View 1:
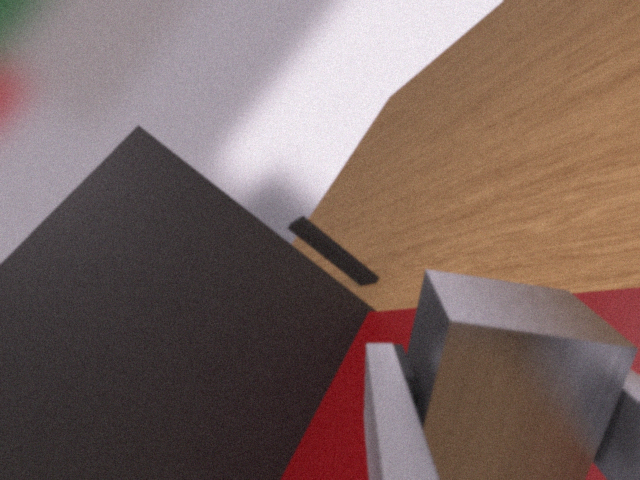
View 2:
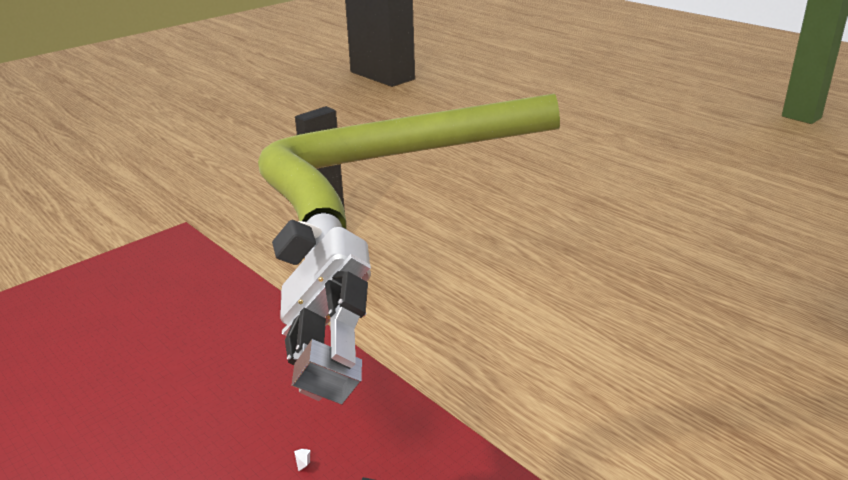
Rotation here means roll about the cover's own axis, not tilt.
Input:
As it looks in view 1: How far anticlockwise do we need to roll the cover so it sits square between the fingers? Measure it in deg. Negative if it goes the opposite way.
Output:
+8
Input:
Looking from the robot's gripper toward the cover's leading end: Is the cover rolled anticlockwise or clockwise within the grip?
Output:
Clockwise
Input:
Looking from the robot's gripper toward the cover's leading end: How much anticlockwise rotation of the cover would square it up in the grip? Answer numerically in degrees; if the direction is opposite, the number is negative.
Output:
+8
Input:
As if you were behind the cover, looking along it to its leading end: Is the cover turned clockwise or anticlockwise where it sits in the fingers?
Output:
Clockwise
